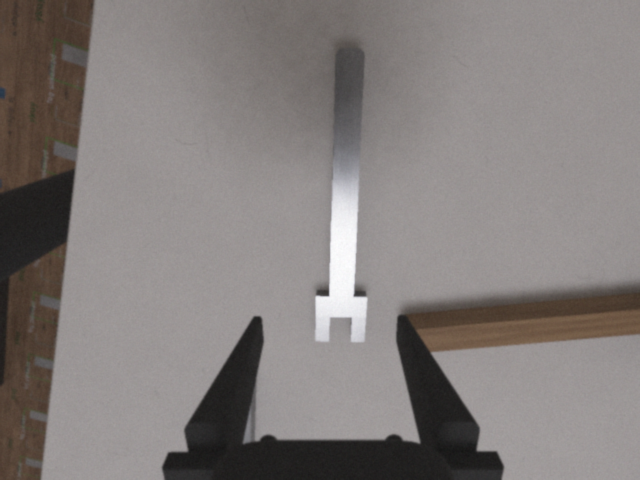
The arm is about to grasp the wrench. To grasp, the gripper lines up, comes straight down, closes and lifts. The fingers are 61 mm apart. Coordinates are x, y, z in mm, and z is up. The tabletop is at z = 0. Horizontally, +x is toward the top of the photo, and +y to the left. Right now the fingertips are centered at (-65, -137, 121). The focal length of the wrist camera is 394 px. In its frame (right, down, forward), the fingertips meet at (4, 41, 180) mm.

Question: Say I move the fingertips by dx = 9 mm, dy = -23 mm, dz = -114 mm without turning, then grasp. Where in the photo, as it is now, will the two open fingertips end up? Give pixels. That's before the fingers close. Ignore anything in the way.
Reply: (318, 227) and (403, 225)

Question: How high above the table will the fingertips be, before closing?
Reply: 7 mm

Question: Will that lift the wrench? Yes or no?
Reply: Yes
